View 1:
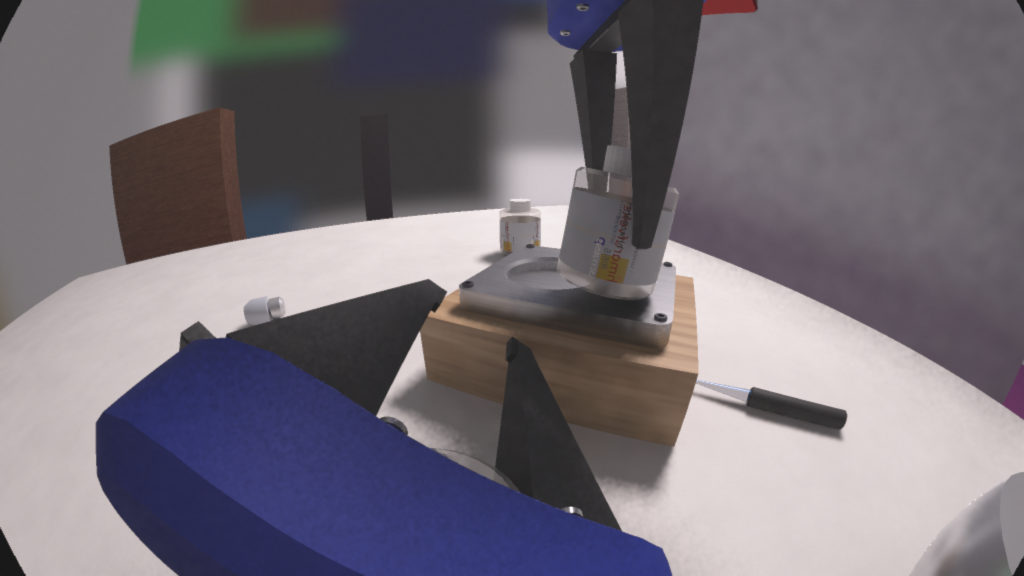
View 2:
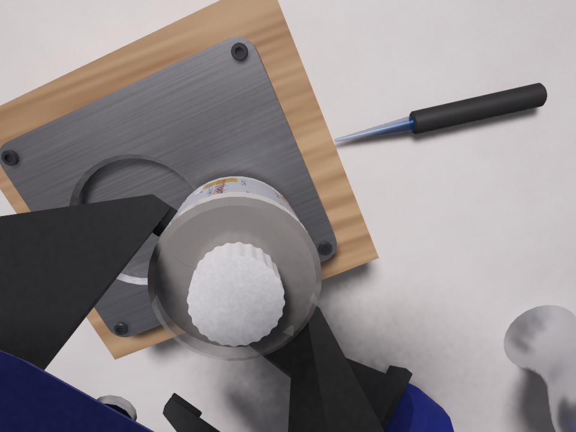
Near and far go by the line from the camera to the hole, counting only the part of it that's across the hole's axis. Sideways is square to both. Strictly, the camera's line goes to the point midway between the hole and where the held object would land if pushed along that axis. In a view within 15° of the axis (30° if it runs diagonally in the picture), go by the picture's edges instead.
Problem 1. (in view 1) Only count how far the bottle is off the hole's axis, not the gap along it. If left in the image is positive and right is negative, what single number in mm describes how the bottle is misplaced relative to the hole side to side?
-27.9 mm

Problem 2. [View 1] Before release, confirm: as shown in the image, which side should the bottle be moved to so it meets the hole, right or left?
Left

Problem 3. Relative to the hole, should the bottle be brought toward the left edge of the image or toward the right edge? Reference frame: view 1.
It should be brought toward the left edge.

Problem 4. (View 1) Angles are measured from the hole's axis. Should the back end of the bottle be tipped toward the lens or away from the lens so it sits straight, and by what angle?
Toward the lens, 2°

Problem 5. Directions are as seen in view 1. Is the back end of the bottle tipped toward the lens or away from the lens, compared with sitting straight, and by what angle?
Away from the lens, 2°

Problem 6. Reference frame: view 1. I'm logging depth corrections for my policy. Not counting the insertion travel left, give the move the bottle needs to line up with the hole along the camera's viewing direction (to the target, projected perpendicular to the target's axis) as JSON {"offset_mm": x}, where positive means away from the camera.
{"offset_mm": 27.1}

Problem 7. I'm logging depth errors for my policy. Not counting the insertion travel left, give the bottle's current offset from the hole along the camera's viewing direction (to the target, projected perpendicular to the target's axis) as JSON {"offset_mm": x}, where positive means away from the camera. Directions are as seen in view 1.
{"offset_mm": -27.1}

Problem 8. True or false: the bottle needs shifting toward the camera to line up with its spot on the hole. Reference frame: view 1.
False

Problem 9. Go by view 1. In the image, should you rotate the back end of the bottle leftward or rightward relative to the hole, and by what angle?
Leftward, 9°

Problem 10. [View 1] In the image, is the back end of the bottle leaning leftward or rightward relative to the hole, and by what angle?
Rightward, 9°
